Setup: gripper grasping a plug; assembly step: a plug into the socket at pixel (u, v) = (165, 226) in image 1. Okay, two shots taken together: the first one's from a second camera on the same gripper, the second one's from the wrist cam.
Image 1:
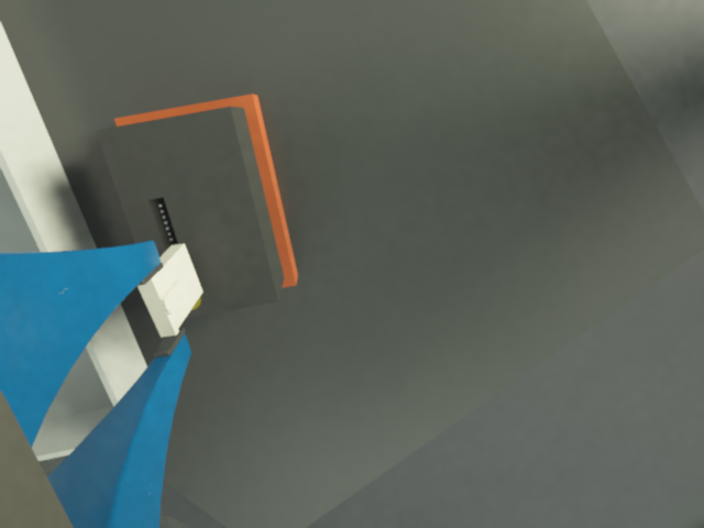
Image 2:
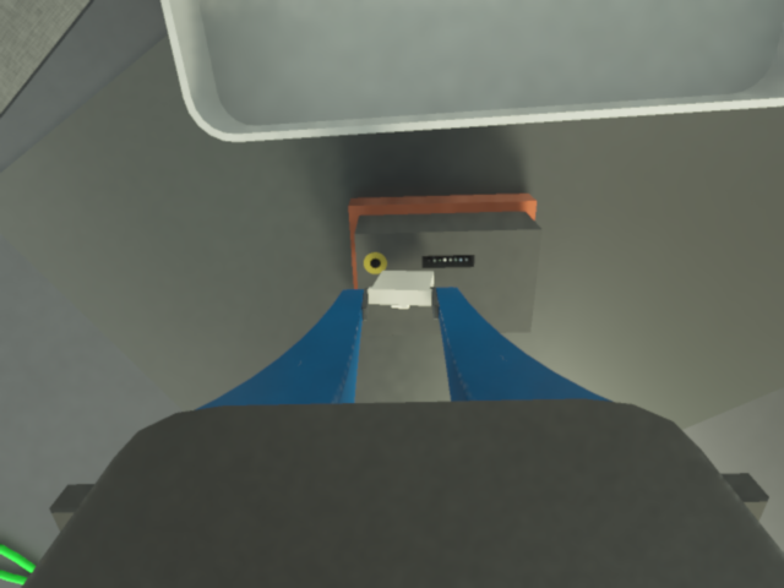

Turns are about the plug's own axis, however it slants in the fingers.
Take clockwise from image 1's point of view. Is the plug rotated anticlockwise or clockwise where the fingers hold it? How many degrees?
1° clockwise
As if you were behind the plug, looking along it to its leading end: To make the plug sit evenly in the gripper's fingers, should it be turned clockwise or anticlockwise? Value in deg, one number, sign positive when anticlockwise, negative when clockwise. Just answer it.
1
